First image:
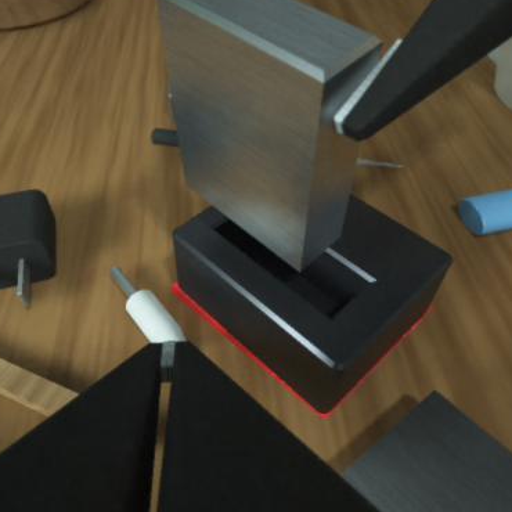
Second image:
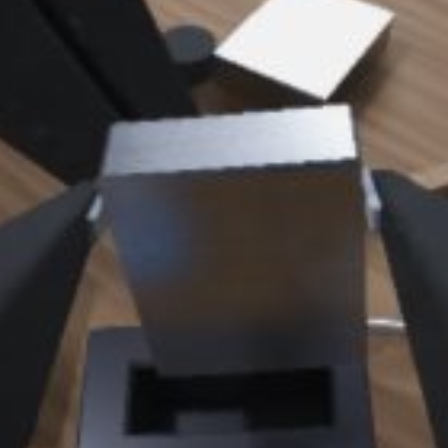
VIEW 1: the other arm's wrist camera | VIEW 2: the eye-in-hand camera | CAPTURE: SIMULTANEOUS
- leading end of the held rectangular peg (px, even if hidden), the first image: (259, 212)
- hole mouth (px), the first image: (289, 252)
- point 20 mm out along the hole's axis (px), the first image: (296, 200)
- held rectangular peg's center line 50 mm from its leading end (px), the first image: (260, 37)
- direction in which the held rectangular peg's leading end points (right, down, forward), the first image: [0.05, 0.57, 0.82]
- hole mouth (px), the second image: (230, 395)
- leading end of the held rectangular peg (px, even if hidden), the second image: (262, 344)
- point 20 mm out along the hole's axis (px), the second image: (219, 349)
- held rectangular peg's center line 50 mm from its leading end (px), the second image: (231, 165)
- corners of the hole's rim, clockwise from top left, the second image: (132, 364), (329, 356), (335, 424), (127, 432)
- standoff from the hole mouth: 13.2 mm
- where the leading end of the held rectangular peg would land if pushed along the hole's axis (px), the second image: (267, 374)
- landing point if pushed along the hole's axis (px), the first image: (256, 245)
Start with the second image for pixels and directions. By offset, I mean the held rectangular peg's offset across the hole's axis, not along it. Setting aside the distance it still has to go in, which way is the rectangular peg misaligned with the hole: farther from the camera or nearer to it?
Farther
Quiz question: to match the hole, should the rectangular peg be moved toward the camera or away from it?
Toward it
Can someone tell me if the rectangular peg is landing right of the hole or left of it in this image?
It's landing right of it.
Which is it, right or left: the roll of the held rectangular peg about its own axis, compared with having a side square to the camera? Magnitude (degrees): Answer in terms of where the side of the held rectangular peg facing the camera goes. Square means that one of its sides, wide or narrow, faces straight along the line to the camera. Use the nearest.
left, 7°
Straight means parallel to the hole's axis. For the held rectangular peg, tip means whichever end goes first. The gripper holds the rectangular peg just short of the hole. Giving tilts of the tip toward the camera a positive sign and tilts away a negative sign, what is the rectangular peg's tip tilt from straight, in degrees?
+6°
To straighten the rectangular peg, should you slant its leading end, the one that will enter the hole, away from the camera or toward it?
away
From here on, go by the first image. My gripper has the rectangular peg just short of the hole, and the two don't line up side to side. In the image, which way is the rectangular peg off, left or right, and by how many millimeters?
Left, 9.3 mm
